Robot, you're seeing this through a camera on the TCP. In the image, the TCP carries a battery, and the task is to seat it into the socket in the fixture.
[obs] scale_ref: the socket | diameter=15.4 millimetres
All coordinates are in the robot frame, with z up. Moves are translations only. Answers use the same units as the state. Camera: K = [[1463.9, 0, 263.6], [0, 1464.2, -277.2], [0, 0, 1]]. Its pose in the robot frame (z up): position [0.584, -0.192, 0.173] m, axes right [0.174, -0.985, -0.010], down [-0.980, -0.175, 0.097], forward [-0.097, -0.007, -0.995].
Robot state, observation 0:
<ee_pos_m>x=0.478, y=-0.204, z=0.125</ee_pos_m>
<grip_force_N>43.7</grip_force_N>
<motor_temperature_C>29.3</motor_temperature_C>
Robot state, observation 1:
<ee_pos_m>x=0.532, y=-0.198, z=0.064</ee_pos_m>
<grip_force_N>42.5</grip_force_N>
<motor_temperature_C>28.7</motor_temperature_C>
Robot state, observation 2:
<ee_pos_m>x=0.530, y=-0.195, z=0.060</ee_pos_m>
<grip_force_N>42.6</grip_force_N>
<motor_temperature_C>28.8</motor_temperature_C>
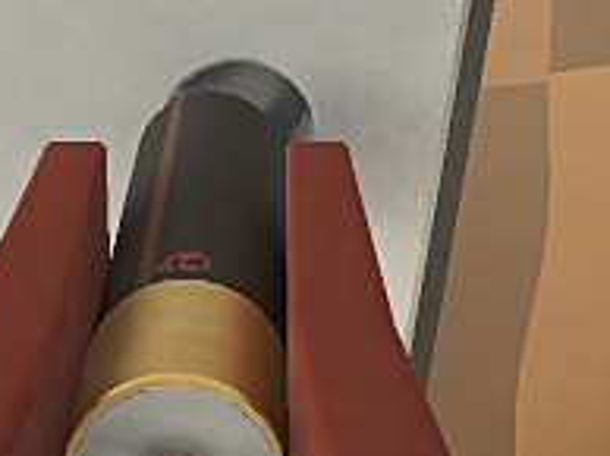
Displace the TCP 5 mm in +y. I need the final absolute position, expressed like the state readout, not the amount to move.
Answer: x=0.530, y=-0.190, z=0.060
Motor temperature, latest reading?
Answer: 28.8 C
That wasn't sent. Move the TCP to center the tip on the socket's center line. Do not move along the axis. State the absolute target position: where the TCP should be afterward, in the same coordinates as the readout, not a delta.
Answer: x=0.530, y=-0.198, z=0.060
